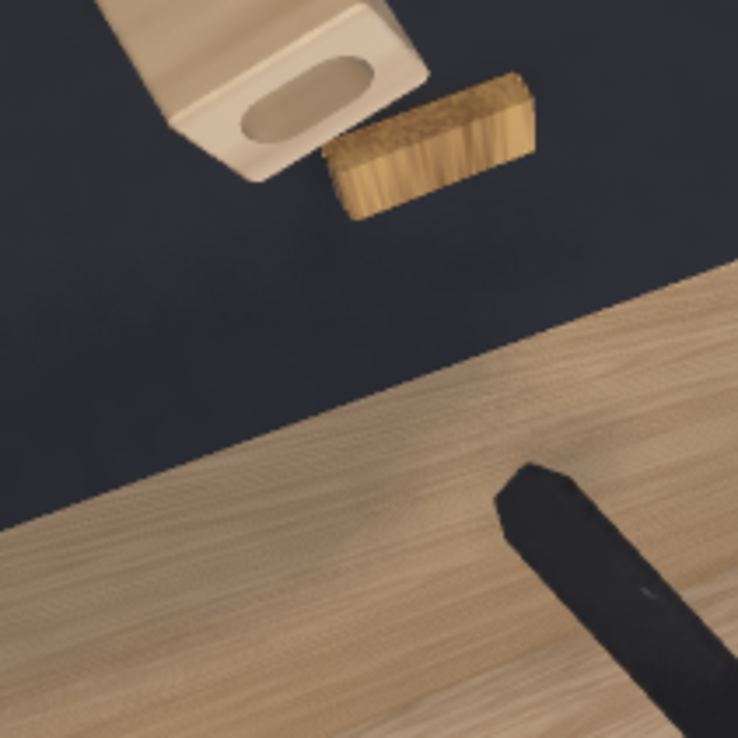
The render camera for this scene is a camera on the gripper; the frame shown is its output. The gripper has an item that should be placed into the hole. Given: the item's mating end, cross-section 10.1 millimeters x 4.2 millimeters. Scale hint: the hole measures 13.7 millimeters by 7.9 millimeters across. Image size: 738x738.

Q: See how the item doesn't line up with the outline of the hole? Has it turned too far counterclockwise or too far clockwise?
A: counterclockwise
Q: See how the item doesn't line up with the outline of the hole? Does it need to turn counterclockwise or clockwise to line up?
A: clockwise
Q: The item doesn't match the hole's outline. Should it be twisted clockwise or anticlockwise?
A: clockwise
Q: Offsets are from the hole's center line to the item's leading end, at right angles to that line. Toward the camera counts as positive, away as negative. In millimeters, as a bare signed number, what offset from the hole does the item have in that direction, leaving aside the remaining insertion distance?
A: -18.6
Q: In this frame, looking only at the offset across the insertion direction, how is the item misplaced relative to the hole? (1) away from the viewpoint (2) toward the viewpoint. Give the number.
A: 1
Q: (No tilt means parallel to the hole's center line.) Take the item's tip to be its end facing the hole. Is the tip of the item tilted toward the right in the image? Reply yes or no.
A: no
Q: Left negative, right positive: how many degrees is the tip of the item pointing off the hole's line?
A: -11°
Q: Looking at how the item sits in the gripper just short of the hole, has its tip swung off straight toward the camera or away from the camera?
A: Its tip has swung 2° away from the camera.
